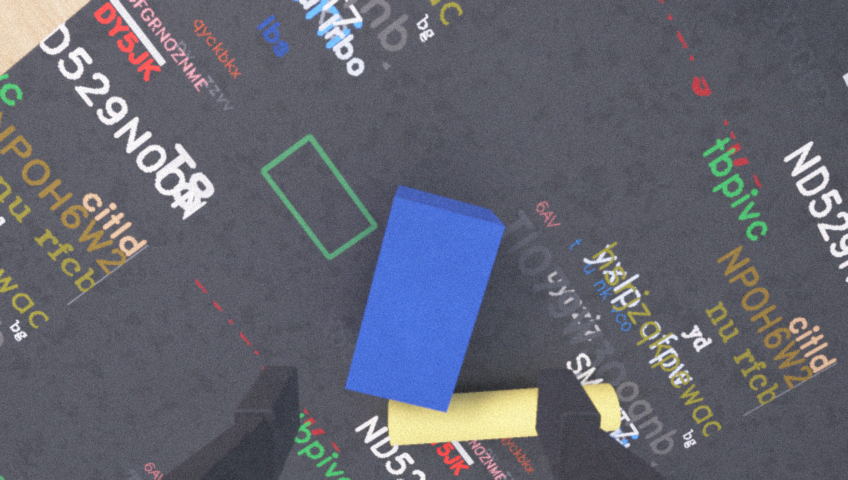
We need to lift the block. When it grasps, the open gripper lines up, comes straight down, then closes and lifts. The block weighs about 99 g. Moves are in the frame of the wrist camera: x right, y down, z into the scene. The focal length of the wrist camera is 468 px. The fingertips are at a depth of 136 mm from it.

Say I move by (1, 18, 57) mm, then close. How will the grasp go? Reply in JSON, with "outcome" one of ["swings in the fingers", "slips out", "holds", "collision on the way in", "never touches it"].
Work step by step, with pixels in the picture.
Open fingertips: (338, 395) and (505, 397)
Their height above the table: 23 mm
Way in: clear.
The fingers overlap it by 14 mm from their tips.
They meet a corner or a slope.
That's too steep for friction to hold.
Answer: {"outcome": "slips out"}
